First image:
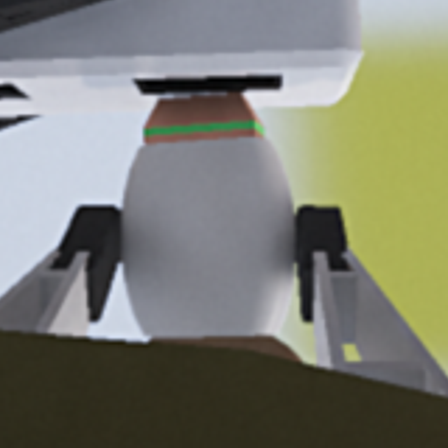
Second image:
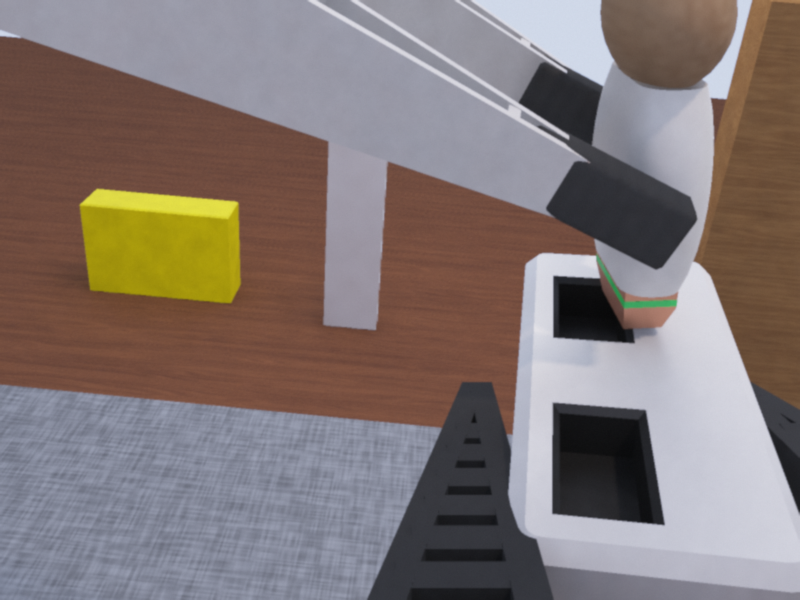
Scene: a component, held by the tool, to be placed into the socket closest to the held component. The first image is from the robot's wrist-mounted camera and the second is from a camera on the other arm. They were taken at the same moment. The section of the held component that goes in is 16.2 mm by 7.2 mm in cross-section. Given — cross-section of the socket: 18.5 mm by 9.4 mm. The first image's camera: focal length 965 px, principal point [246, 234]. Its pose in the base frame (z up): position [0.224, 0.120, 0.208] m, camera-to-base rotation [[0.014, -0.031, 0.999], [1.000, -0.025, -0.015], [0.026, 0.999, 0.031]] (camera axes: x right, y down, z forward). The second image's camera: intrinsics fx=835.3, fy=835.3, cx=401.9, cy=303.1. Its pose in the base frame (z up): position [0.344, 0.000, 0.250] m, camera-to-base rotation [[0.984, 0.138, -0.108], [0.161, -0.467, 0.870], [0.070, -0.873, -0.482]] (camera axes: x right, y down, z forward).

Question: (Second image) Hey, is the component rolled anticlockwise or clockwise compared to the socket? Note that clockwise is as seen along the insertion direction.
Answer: anticlockwise

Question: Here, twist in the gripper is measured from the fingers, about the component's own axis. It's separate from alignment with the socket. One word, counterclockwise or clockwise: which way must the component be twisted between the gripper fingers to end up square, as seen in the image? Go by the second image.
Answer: clockwise

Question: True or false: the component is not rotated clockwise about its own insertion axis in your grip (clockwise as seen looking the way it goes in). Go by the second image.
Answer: True

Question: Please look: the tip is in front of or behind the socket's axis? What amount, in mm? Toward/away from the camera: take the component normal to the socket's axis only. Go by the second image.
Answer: in front, 0.6 mm

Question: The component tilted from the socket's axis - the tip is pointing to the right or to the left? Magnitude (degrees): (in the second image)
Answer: right, 1 degree

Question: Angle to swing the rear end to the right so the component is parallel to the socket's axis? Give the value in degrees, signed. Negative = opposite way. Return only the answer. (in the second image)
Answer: 1

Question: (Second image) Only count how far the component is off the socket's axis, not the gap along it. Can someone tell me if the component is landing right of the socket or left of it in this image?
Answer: It's landing right of it.

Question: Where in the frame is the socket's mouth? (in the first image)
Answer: [209, 84]

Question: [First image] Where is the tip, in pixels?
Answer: [203, 98]

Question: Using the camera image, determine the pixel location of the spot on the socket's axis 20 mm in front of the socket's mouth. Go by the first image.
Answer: [213, 228]

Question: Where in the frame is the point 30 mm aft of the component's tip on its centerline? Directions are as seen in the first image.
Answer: [209, 306]

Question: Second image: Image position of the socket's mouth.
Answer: [591, 306]

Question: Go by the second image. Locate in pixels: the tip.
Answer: [630, 308]

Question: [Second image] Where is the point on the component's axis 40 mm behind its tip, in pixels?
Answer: [662, 25]

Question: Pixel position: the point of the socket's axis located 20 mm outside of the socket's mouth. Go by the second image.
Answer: [604, 179]

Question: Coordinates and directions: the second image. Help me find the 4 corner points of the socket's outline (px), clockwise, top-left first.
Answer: [558, 278], [619, 281], [628, 339], [559, 335]

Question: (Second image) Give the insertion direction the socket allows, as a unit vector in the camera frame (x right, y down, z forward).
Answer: [0.01, 0.89, 0.47]

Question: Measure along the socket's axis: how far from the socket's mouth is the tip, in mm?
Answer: 0.8 mm

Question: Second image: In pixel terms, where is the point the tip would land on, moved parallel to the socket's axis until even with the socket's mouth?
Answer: [630, 313]

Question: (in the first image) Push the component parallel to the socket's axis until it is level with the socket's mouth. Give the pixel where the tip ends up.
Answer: [203, 93]
